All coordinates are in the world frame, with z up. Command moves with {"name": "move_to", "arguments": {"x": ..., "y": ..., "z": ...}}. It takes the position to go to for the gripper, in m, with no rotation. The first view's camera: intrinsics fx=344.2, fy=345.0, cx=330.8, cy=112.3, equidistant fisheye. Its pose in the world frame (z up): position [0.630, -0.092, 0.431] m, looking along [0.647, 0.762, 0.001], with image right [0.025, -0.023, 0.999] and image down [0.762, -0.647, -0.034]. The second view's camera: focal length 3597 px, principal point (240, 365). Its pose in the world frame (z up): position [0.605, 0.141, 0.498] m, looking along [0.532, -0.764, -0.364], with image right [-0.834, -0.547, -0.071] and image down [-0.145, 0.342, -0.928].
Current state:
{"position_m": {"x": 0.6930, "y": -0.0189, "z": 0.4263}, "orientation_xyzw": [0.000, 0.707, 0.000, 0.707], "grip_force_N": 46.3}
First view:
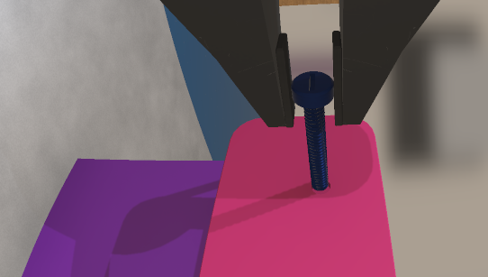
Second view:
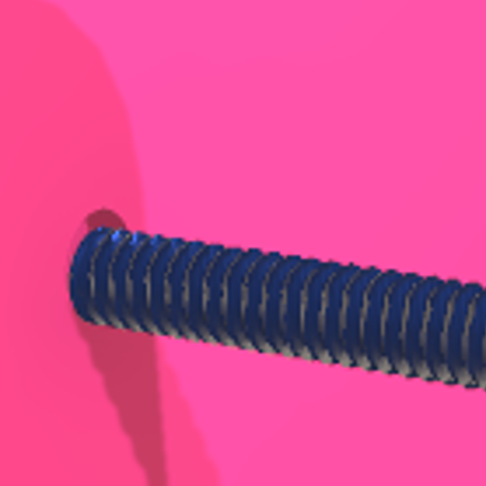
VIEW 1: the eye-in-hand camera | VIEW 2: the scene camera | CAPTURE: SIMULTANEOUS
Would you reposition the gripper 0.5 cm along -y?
{"name": "move_to", "arguments": {"x": 0.6930, "y": -0.0239, "z": 0.4263}}
